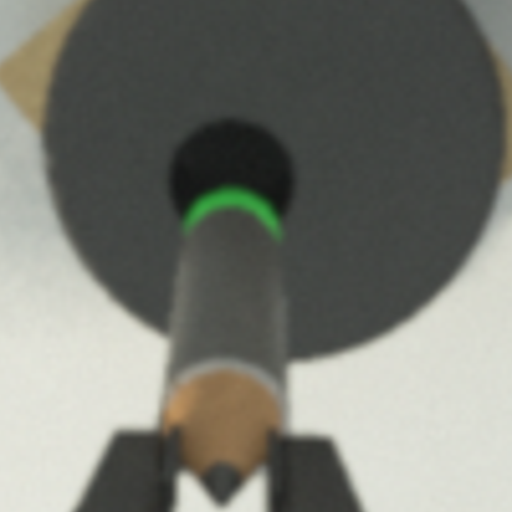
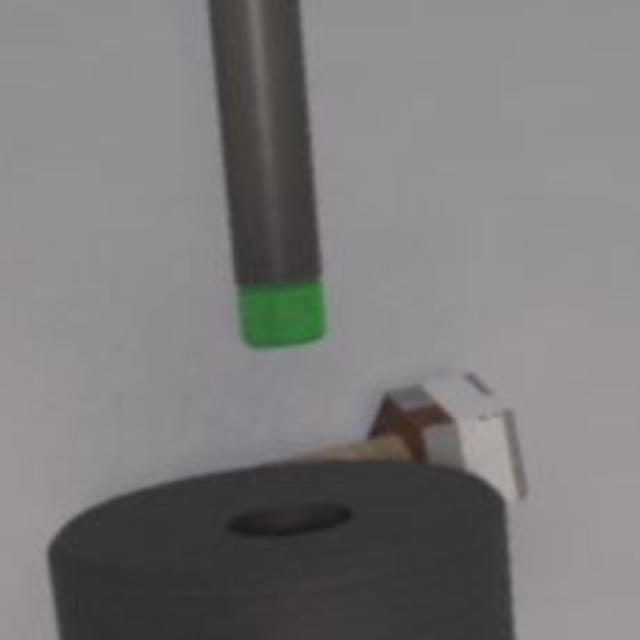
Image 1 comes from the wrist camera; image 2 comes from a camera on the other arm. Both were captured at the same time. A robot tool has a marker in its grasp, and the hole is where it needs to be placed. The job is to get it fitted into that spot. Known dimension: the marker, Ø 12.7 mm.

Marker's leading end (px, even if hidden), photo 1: (231, 236)
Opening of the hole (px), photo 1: (231, 182)
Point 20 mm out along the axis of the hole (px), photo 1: (226, 213)
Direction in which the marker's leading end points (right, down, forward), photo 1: [0.06, -0.32, 0.95]
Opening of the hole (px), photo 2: (289, 520)
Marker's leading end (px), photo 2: (284, 342)
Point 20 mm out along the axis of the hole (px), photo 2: (275, 386)
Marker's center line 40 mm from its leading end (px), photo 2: (258, 52)
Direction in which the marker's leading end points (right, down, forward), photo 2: [0.11, 0.95, 0.31]
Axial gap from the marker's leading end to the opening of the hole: 0.026 m
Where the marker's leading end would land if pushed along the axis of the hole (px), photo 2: (302, 518)
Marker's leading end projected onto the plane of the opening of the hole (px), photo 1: (236, 193)
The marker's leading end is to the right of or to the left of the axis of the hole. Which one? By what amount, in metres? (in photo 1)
Right, 0.001 m
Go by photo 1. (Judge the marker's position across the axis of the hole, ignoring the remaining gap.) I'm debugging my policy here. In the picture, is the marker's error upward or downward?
Downward
